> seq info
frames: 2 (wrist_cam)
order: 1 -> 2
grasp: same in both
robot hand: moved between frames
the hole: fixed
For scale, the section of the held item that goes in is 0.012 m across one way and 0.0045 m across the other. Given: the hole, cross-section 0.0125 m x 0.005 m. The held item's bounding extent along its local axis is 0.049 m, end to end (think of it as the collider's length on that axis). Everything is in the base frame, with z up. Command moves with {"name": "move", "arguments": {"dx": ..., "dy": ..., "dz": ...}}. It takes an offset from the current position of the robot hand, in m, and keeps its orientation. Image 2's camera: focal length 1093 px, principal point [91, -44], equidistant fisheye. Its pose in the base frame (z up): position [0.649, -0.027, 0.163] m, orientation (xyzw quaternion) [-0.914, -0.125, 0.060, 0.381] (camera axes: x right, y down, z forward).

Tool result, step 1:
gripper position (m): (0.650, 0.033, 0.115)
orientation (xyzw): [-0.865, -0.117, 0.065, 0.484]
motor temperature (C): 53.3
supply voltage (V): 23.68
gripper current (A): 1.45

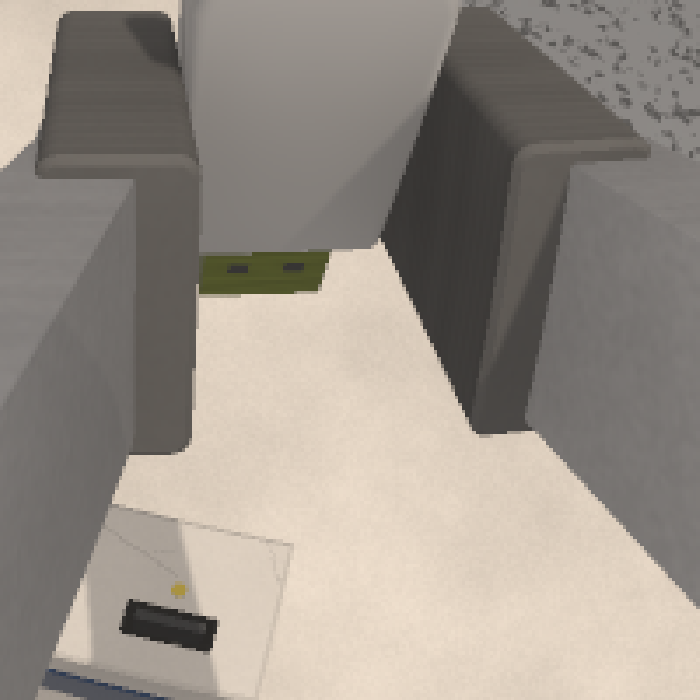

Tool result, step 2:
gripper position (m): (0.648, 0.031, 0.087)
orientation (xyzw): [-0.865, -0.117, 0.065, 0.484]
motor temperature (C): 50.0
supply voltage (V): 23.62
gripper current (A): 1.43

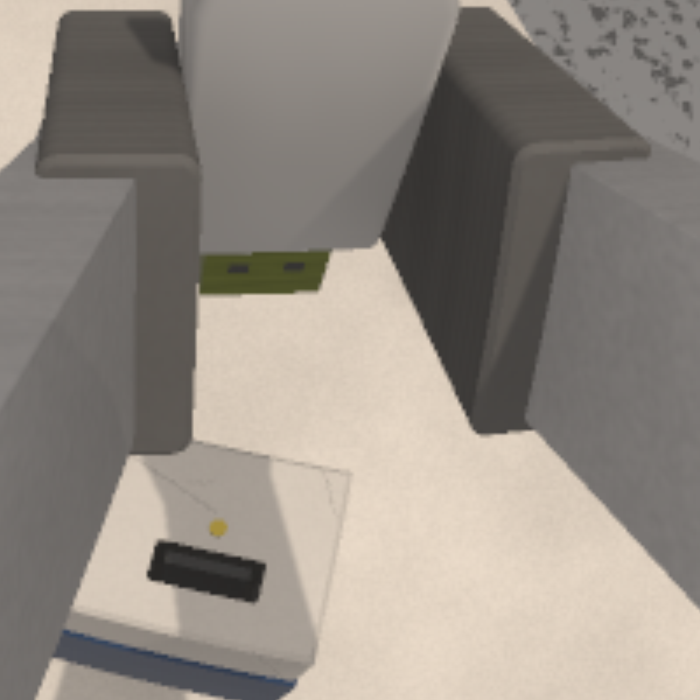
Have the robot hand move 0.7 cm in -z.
{"name": "move", "arguments": {"dx": 0.000, "dy": 0.000, "dz": -0.007}}
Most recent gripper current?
1.43 A
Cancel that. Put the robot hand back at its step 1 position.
{"name": "move", "arguments": {"dx": 0.002, "dy": 0.002, "dz": 0.028}}
